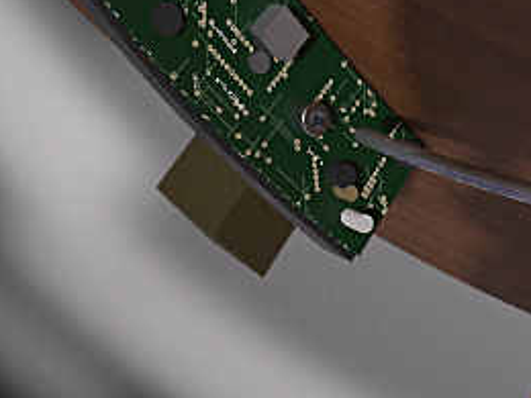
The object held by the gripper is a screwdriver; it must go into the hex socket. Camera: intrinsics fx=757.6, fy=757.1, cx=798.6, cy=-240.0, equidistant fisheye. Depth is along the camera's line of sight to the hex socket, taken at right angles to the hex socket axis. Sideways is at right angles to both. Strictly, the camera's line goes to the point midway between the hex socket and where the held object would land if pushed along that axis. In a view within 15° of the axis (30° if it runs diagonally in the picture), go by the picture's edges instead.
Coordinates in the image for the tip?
[359, 134]

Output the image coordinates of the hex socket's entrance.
[317, 120]

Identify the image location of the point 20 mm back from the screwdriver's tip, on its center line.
[419, 157]

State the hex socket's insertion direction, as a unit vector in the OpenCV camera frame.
[-0.93, 0.16, 0.34]

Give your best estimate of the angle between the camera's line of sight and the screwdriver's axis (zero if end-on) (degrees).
37

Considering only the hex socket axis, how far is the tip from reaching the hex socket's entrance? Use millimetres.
14.4 mm

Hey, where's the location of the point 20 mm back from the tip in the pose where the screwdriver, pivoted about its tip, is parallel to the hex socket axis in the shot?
[419, 151]

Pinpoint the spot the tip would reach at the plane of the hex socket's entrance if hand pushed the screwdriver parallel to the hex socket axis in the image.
[323, 123]

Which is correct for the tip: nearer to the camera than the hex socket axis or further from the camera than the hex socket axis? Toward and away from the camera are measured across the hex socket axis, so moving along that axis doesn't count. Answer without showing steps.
Further

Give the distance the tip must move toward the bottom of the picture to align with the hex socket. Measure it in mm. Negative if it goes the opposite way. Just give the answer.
-0.3

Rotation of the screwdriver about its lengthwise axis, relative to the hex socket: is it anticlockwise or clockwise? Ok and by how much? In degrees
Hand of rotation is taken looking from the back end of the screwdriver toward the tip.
Can't tell exactly from this view: somewhere between 22 degrees clockwise and 13 degrees anticlockwise. I'd look again from closer, or from another side.

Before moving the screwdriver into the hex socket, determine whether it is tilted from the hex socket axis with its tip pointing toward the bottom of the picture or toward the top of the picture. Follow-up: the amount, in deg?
3 degrees up

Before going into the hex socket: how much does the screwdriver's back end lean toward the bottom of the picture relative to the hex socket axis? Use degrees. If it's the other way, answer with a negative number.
3

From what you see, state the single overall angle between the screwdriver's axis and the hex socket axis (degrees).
3
